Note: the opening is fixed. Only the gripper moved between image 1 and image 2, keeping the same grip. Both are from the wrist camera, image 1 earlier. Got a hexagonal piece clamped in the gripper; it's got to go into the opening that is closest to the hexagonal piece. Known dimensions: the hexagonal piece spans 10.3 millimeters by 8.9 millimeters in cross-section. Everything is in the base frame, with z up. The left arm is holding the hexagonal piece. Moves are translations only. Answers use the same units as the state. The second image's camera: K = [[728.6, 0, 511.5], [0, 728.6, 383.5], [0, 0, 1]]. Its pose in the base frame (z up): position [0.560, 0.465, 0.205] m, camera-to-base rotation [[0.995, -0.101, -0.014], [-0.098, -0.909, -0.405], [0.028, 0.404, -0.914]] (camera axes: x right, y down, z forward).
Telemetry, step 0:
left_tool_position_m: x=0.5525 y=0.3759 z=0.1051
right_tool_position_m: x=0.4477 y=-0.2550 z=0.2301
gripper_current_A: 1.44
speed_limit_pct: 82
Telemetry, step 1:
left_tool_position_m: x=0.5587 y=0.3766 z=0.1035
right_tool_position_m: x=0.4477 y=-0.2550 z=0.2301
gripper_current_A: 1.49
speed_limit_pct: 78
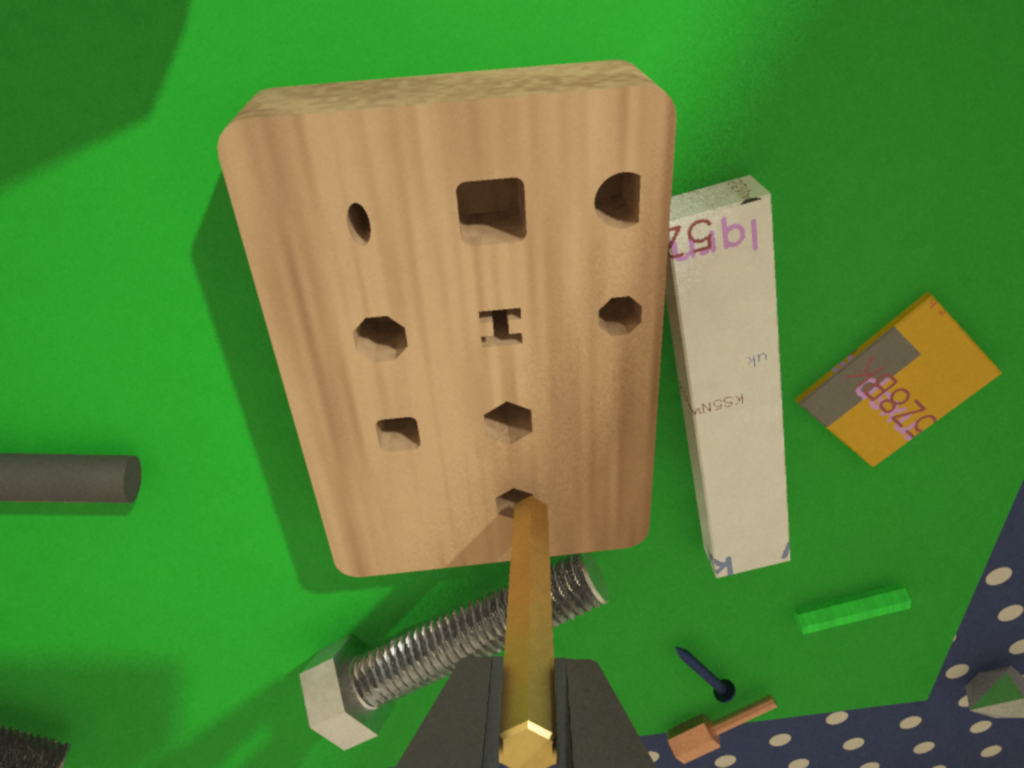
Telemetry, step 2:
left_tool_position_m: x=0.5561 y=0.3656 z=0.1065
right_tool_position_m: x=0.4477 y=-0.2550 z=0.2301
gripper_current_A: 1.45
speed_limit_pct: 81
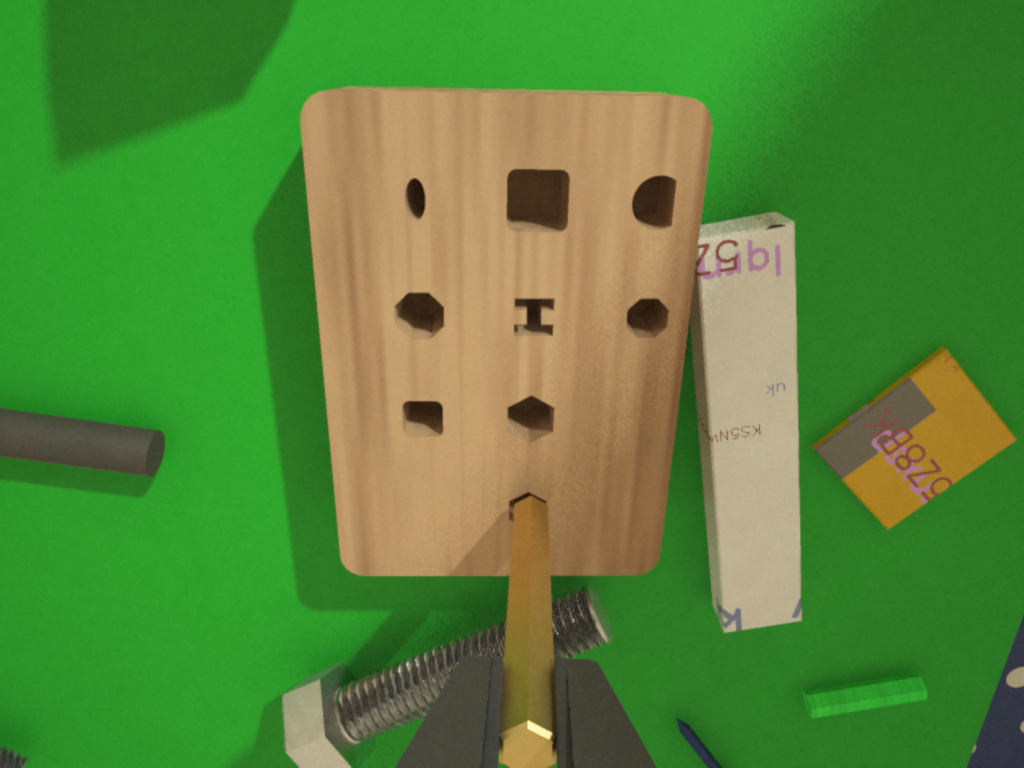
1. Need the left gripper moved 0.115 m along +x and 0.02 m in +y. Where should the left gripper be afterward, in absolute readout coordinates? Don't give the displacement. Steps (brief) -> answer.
Now at x=0.5561 y=0.3656 z=0.1065
Move by x=0.1150 y=0.0200 z=0.0000
x: 0.5561 + 0.1150 = 0.6711
y: 0.3656 + 0.0200 = 0.3856
z: 0.1065 + 0.0000 = 0.1065
So: x=0.6711 y=0.3856 z=0.1065

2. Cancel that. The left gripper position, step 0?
x=0.5525 y=0.3759 z=0.1051

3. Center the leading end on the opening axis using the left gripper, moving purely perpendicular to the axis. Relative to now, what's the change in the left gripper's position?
x=-0.0009 y=-0.0019 z=0.0000
